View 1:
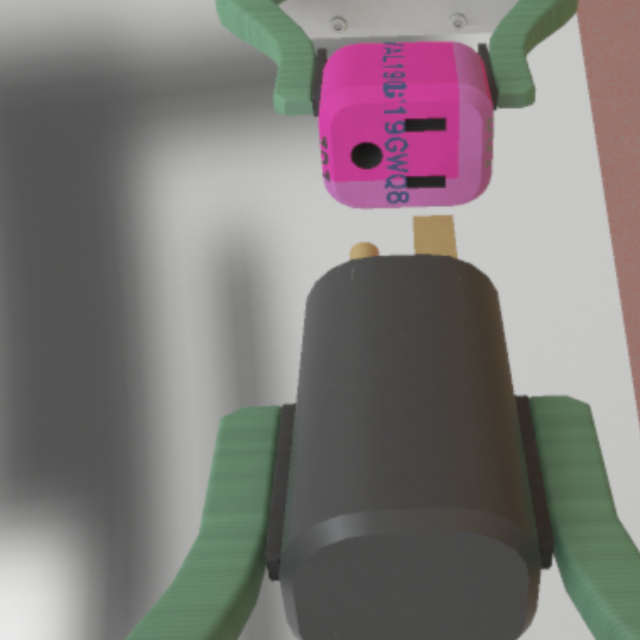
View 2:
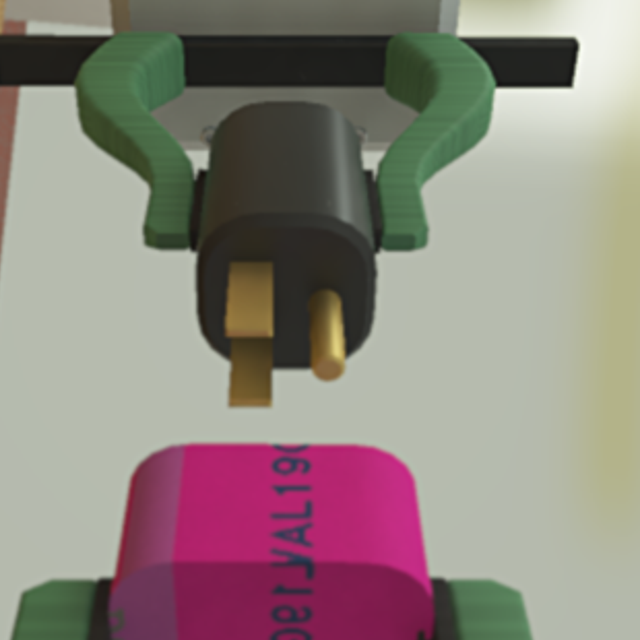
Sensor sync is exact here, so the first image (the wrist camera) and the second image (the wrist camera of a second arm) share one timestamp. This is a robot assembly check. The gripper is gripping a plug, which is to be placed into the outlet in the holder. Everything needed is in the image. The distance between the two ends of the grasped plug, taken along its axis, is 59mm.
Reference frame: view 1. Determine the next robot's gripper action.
It's lined up and straight, so push it straight in.
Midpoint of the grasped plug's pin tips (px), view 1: (401, 250)
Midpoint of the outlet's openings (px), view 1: (398, 154)
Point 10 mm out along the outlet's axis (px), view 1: (399, 185)
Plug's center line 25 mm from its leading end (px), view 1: (404, 365)
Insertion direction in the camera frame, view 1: [-0.04, -0.55, 0.83]
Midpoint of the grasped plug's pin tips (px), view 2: (286, 370)
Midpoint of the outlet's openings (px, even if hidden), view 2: (287, 516)
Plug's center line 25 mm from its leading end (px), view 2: (285, 273)
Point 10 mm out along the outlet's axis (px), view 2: (286, 458)
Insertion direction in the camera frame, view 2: [-0.01, 0.56, -0.83]
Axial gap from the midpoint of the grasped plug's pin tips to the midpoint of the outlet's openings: 28.0 mm
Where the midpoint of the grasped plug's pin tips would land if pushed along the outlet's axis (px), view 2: (287, 516)
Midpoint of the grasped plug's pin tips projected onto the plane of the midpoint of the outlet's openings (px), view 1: (398, 154)
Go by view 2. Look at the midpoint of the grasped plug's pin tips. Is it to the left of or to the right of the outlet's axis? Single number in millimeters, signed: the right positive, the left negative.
0.0
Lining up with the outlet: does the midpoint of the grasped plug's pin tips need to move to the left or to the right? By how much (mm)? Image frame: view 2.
0.0 mm
